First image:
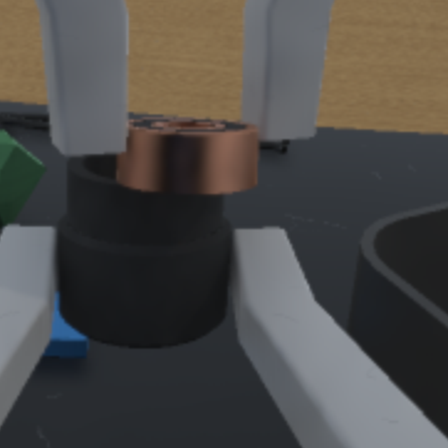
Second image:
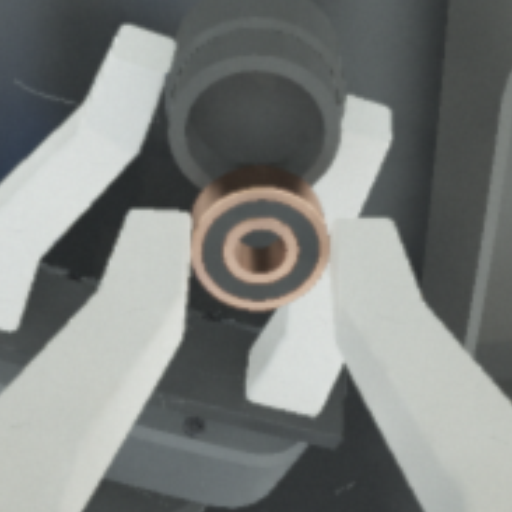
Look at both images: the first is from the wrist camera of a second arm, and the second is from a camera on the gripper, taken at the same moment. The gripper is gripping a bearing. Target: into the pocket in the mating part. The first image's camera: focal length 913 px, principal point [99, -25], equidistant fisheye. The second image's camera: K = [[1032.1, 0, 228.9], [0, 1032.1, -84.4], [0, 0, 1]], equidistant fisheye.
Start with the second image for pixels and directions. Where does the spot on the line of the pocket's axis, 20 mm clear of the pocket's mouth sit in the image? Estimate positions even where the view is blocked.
[254, 204]
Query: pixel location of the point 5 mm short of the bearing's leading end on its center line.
[259, 240]
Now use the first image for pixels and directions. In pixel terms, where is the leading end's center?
[186, 181]
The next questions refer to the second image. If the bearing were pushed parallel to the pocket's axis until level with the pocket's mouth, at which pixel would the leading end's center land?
[257, 220]
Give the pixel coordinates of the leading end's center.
[257, 225]
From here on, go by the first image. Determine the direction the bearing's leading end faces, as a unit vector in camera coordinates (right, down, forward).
[-0.03, 1.00, -0.05]
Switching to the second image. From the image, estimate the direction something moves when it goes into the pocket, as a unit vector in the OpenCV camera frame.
[0.03, -0.30, 0.95]
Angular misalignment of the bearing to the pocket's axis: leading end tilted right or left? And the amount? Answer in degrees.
3° left
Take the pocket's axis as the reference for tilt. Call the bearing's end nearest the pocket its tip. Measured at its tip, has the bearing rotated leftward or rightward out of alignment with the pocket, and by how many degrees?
Leftward, 3°
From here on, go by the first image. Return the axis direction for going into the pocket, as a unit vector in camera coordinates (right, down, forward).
[-0.01, 1.00, 0.07]
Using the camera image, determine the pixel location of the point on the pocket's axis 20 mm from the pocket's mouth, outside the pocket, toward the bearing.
[148, 47]
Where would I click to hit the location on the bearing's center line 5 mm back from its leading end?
[187, 149]
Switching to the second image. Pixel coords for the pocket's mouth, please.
[255, 133]
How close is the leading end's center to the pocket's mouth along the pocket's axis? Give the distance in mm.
1.5 mm
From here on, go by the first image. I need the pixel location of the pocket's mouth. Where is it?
[146, 163]
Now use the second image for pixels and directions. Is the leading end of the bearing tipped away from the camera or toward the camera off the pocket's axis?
away
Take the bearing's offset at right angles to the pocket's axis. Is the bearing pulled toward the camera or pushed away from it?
pushed
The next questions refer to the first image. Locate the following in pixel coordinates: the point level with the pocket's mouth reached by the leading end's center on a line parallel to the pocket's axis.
[186, 190]
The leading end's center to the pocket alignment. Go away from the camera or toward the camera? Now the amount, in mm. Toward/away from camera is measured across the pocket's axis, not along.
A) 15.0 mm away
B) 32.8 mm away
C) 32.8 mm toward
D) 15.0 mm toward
A
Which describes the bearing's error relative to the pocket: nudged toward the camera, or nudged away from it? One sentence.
It's nudged toward the camera.
